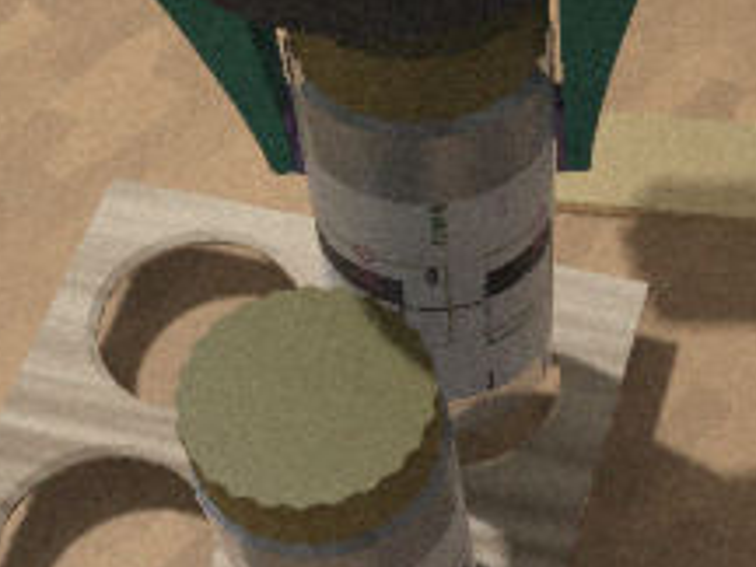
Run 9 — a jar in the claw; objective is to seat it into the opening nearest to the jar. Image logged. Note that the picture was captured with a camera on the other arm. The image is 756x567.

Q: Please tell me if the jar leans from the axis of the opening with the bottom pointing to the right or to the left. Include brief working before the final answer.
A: Bottom at (446,350)
50 mm back along its center line: (431,169)
If it were straight, that would be at (419,181)
The difference has a component of 13.6 px to the right
At about 5.68 px/mm, that's 13.6 / 5.68 = 2.4 mm
Its upper end leans asin(2.4 / 50) = 3° that way, so its bottom points to the left
So: left

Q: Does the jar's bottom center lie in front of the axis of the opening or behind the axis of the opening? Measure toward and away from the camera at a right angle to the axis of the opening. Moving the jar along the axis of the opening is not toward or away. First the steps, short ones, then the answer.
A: Bottom at (446,350), opening at (453,372)
Gap along the axis ≈ 15.5 mm
Pushed straight in, it lands at (453,392)
Its miss has a component of 20.1 px toward the viewer
Scale that way ≈ 3.89 px/mm
Offset = 20.1 / 3.89 = 5.2 mm
So: in front

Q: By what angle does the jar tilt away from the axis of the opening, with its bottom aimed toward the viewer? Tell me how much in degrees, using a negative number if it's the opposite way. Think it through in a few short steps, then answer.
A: Bottom at (446,350)
50 mm back along its center line: (431,169)
If it were straight, that would be at (419,181)
The difference has a component of 11.2 px away from the viewer
At about 4.44 px/mm, that's 11.2 / 4.44 = 2.5 mm
Its upper end leans asin(2.5 / 50) = 3° that way, so its bottom points toward the viewer
So: 3

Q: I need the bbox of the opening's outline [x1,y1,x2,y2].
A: [348, 286, 558, 462]

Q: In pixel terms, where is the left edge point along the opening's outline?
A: (348,387)

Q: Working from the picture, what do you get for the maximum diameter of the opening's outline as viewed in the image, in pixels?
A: 212 px

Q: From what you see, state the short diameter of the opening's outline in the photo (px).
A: 175 px

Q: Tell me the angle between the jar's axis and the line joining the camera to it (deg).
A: 39°

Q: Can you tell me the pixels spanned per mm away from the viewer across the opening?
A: 3.9

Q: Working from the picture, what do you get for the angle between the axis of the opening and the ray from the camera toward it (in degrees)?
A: 35°

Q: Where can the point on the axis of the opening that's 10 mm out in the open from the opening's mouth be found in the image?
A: (449,344)

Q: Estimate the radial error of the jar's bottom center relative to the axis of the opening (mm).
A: 5.2 mm
